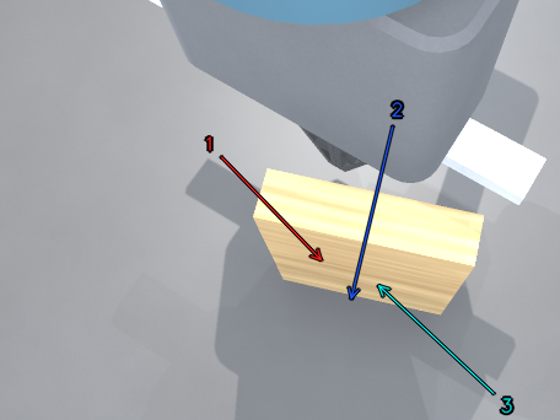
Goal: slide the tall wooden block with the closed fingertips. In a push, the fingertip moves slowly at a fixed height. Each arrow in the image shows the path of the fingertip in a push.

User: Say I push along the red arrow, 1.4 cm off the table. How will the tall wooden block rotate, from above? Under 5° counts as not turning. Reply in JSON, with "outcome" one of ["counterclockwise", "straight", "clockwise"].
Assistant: {"outcome": "counterclockwise"}
